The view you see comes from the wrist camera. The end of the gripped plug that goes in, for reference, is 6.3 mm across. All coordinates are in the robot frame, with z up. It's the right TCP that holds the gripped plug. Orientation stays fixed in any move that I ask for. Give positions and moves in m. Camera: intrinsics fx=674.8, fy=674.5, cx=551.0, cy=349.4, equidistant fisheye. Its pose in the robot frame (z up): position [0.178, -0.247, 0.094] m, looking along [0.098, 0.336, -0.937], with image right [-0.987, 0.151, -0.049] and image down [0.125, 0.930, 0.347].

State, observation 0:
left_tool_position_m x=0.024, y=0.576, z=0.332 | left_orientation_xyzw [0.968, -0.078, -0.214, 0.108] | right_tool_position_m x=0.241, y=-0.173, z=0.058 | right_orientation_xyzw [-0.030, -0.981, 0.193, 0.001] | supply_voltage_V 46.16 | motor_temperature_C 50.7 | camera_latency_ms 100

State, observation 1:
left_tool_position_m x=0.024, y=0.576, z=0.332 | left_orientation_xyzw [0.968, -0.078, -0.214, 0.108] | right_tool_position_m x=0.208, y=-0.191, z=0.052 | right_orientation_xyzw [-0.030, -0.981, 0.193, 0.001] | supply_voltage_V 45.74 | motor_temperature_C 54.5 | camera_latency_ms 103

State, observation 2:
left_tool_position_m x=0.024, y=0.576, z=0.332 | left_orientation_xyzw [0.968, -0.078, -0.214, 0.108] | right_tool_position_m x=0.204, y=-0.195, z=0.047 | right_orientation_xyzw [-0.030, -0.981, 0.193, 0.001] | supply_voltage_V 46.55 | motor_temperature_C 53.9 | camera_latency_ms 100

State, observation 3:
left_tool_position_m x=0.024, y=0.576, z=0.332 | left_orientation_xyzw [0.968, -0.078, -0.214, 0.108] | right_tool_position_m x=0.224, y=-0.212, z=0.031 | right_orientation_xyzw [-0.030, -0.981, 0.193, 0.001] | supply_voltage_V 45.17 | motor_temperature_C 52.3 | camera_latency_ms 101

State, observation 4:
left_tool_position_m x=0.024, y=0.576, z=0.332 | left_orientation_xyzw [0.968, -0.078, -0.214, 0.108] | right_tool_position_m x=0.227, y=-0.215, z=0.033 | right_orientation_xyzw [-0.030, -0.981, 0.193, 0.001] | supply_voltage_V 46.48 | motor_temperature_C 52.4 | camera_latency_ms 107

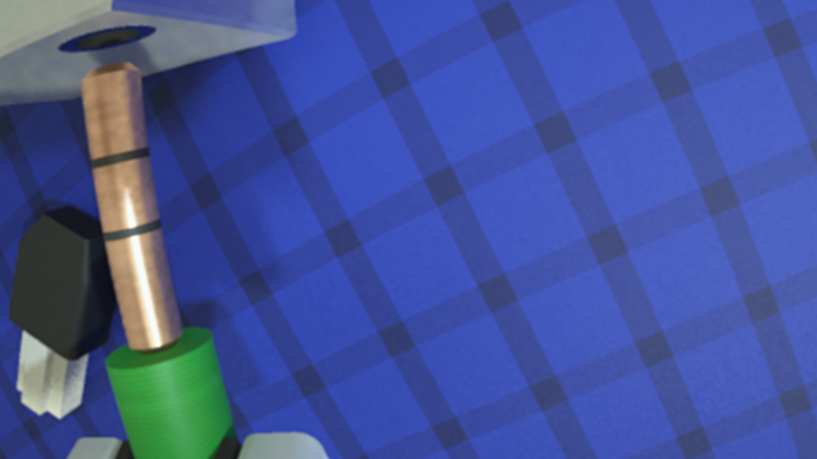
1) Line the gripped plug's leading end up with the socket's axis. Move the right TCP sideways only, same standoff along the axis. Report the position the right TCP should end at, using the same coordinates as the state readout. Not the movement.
x=0.227, y=-0.215, z=0.033
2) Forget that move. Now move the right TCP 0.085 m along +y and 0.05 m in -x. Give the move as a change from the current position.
x=-0.050, y=0.085, z=0.000
